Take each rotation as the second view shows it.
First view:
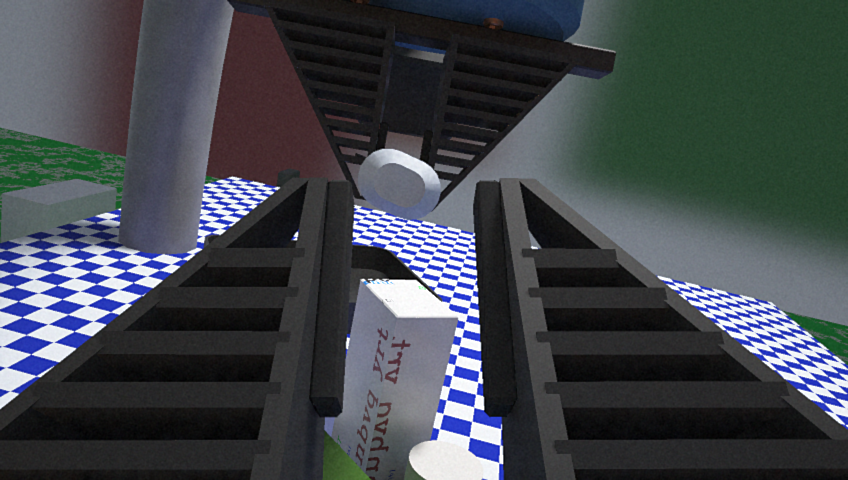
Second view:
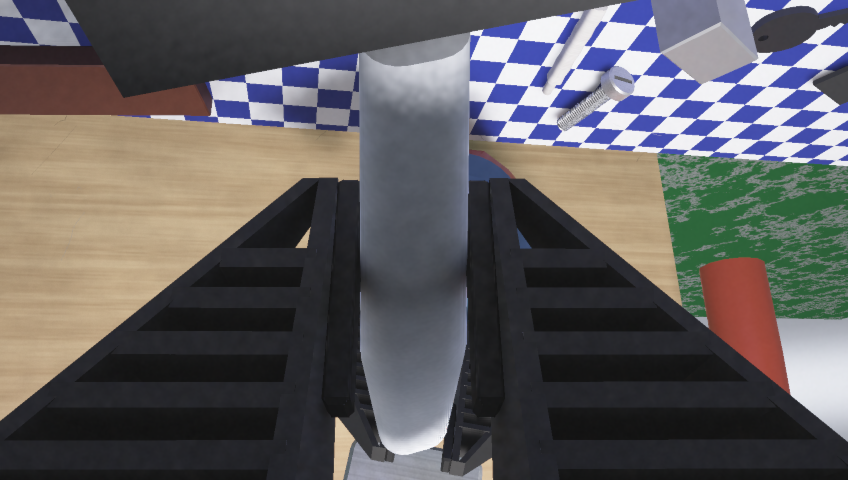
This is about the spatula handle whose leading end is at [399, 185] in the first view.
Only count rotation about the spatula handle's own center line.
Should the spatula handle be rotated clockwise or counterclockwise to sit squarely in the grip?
Clockwise
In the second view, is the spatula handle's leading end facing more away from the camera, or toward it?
Away
